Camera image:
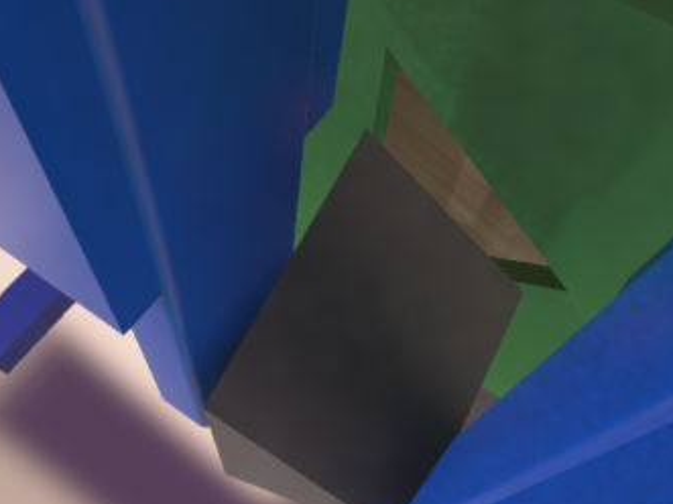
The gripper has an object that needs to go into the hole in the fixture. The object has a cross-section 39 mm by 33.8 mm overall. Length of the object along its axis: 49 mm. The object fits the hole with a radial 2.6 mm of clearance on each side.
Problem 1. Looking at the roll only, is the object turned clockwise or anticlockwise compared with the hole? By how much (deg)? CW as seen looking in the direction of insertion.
clockwise, 3 degrees

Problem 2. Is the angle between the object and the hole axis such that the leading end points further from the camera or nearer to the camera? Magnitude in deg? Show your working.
If it were straight, the object would be seen about 56° from end-on
It's seen about 52° from end-on
Its tail end leans 56 - 52 = 4° nearer to the camera, so its leading end points further from the camera
So: further, 4 degrees

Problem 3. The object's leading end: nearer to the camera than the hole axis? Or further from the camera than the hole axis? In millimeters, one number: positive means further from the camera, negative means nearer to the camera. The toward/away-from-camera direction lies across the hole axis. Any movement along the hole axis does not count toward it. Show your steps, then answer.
Leading end at [404, 241], hole at [429, 209]
Gap along the axis ≈ 7.6 mm
Pushed straight in, it lands at [429, 212]
Its miss has a component of 2.3 px further from the camera
Scale that way ≈ 3.78 px/mm
Offset = 2.3 / 3.78 = 0.6 mm
So: 0.6

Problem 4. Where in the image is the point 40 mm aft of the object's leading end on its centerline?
[304, 431]

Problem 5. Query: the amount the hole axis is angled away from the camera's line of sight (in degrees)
53 degrees

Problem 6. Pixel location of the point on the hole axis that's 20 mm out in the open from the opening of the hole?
[362, 289]

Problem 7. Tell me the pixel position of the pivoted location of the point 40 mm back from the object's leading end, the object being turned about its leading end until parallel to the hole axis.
[263, 408]
